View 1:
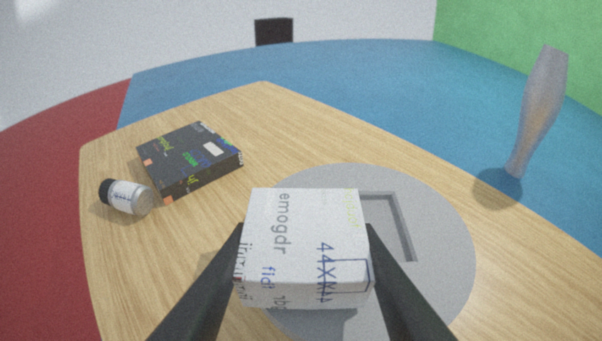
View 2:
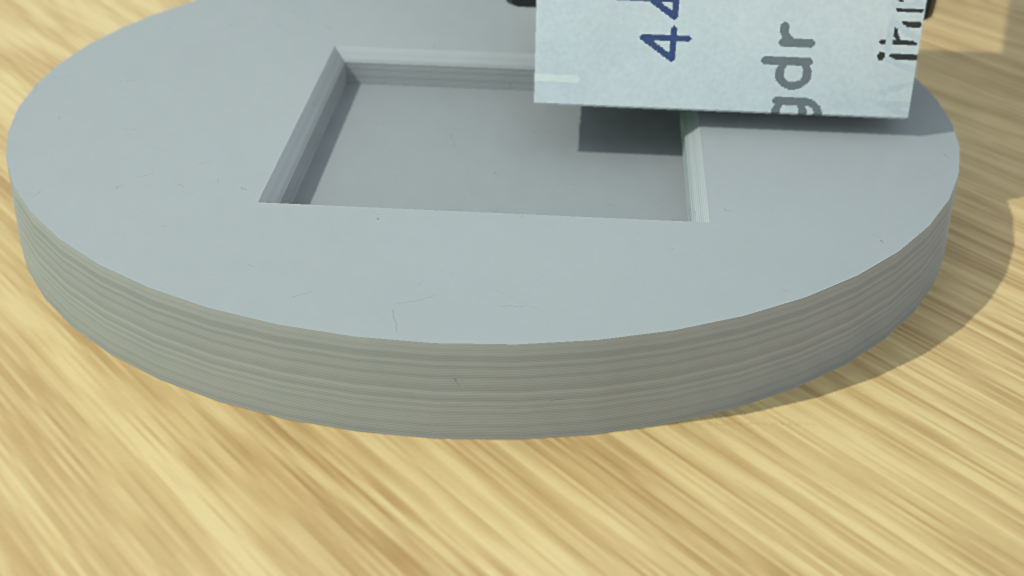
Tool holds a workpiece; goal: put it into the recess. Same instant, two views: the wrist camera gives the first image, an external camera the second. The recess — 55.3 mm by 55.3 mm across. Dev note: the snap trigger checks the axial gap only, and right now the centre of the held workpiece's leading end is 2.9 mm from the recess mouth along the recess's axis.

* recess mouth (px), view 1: (359, 223)
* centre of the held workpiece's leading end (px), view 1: (304, 260)
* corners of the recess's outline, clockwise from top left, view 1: (311, 192), (392, 192), (414, 259), (313, 263)
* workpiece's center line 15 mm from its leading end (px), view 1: (304, 242)
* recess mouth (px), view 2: (499, 123)
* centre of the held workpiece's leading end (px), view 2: (710, 47)
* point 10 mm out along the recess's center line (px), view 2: (499, 59)
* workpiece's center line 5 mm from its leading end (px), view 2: (713, 18)
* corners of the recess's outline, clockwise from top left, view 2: (344, 50), (680, 63), (693, 214), (275, 196)
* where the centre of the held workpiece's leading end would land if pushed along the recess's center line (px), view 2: (709, 64)
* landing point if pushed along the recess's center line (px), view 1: (304, 263)
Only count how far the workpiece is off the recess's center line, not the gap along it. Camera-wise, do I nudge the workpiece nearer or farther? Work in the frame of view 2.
nearer
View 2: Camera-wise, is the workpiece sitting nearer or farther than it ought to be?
farther
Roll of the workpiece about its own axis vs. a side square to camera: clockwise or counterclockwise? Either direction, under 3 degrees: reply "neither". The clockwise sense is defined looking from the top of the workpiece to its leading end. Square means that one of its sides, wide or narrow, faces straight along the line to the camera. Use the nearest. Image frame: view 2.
counterclockwise
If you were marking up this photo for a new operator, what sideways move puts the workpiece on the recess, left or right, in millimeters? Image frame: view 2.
Left, 32.0 mm
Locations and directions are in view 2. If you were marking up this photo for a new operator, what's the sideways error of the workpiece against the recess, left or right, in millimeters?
Right, 32.0 mm
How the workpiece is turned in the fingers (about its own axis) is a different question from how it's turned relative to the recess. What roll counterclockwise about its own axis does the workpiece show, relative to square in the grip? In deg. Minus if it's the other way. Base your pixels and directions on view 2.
0
